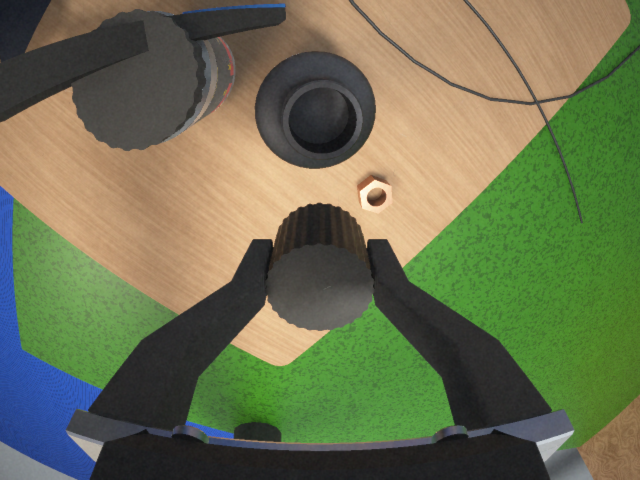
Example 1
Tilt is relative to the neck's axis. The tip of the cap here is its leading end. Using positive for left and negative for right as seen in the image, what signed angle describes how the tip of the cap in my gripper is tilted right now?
-5°
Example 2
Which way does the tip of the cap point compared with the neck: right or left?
Right
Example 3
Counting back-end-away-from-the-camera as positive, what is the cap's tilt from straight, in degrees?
-2 degrees
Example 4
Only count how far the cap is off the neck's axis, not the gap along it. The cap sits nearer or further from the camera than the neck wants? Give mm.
Further, 39.4 mm.
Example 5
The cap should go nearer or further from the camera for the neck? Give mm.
Nearer, 39.4 mm.
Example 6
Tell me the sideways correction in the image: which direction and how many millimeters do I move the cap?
Right, 12.3 mm
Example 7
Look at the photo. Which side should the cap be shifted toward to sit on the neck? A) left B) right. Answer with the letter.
B
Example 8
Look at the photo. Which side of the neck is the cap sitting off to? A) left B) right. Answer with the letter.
A
